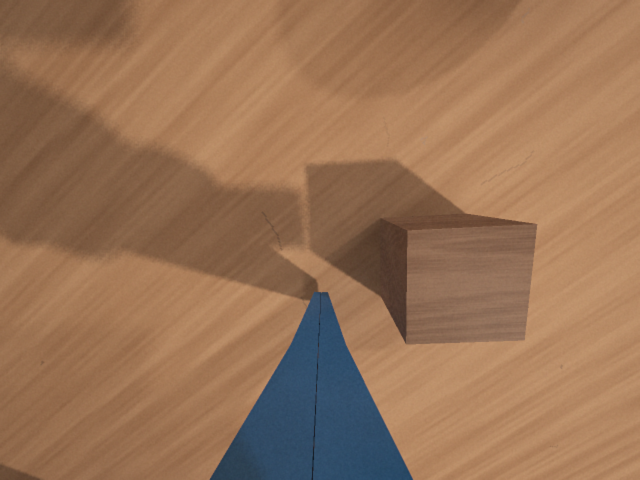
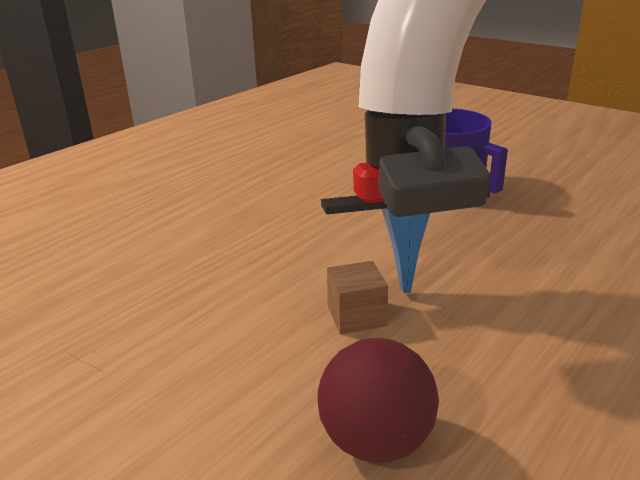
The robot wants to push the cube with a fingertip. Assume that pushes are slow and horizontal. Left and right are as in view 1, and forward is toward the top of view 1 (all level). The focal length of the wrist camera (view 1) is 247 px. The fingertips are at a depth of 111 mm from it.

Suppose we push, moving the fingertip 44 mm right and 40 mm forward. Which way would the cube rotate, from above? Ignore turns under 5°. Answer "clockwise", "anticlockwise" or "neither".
clockwise
